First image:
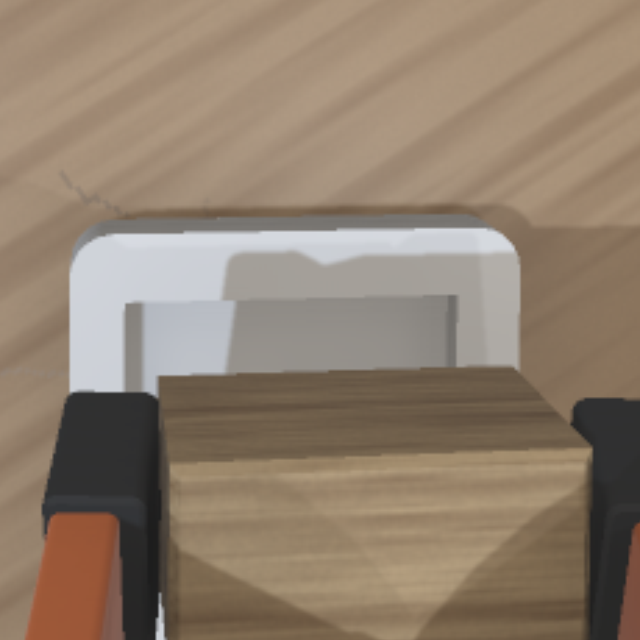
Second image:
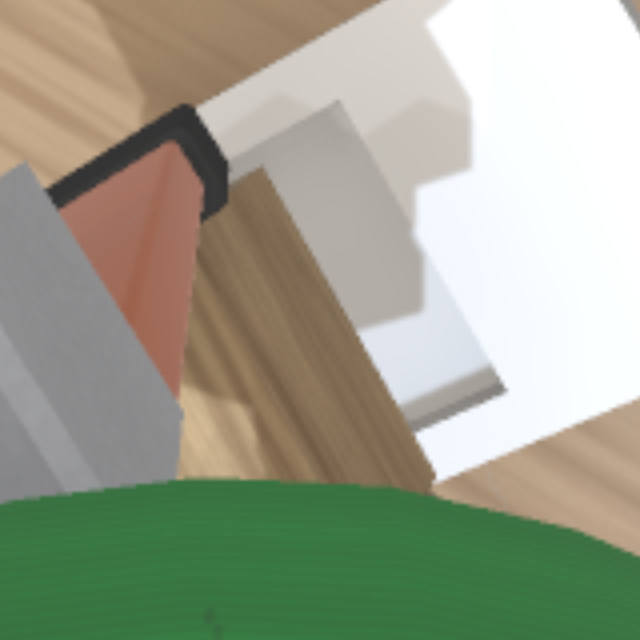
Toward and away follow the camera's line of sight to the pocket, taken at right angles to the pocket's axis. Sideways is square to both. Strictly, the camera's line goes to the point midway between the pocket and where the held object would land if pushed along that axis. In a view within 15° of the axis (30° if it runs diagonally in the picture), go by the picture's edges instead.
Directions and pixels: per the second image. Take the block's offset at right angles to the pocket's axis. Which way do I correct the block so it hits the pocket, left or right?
right
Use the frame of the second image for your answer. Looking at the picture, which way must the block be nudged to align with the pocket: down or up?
Down
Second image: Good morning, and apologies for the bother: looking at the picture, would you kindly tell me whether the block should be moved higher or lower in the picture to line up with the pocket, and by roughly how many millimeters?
Lower, by 0.6 mm
